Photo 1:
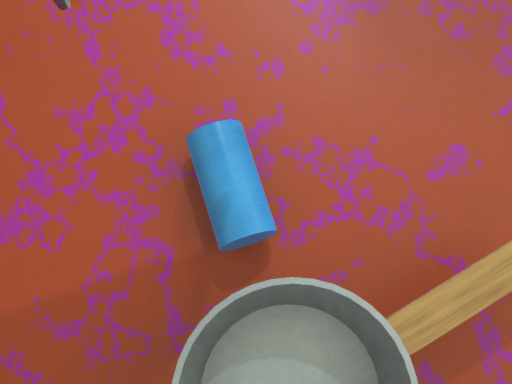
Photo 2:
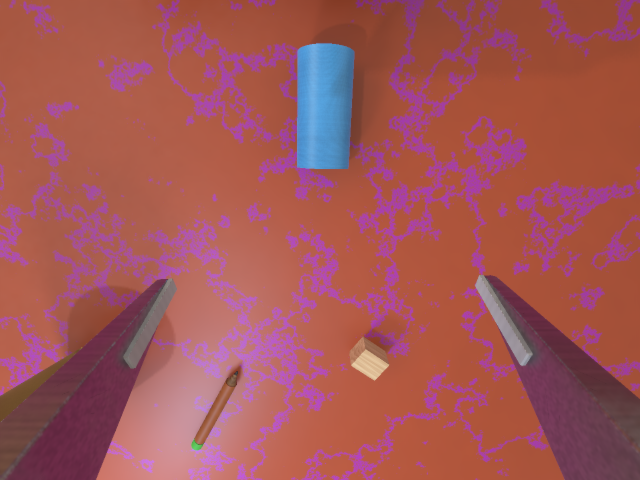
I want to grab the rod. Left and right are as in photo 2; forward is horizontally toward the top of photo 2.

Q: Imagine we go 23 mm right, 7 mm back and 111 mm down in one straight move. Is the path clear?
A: Yes
